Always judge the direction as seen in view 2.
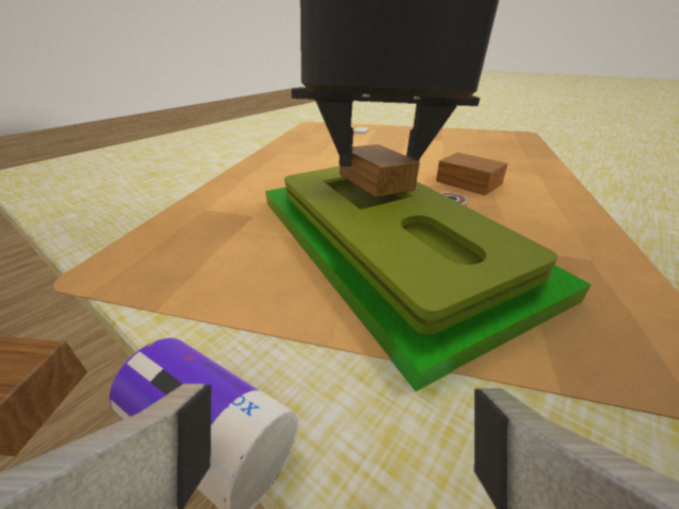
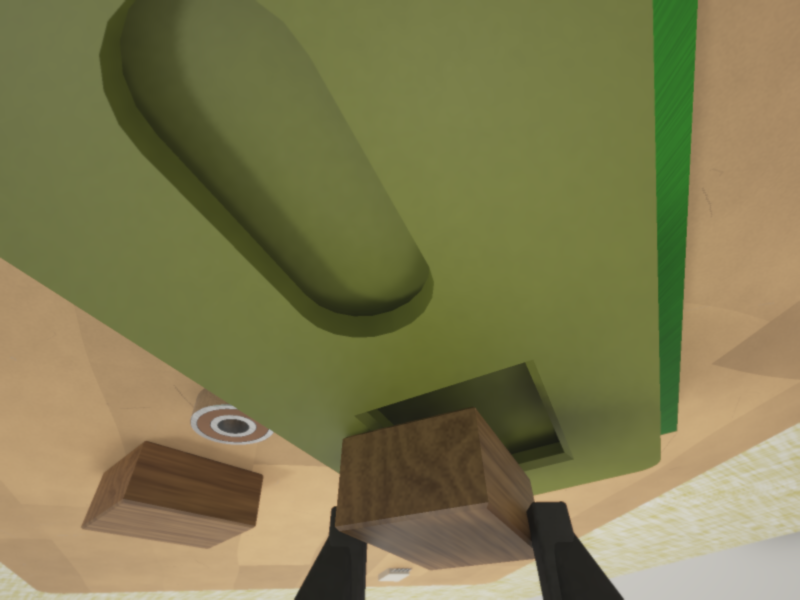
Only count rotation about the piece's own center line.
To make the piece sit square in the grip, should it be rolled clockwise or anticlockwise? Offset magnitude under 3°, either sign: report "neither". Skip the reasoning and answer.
Clockwise
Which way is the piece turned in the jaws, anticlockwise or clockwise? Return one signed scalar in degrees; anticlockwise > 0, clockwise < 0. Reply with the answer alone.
25
